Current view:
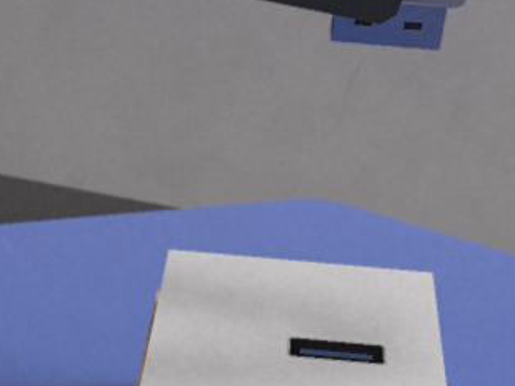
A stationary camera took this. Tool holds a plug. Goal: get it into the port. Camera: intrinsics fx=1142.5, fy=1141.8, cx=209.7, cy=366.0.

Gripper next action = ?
It's lined up and straight, so slide it straight in.
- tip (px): x=384, y=40
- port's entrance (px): x=336, y=350
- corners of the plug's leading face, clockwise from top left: x=329, y=30, x=437, y=39, x=440, y=51, x=329, y=42
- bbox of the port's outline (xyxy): [289, 337, 384, 364]
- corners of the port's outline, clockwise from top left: x=290, y=337, x=383, y=346, x=384, y=364, x=289, y=355
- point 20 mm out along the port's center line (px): x=349, y=262
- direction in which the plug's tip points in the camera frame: [-0.05, 0.79, 0.61]
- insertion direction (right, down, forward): [-0.05, 0.79, 0.61]
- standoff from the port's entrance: 61 mm
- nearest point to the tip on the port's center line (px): x=382, y=41
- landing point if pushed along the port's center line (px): x=337, y=350
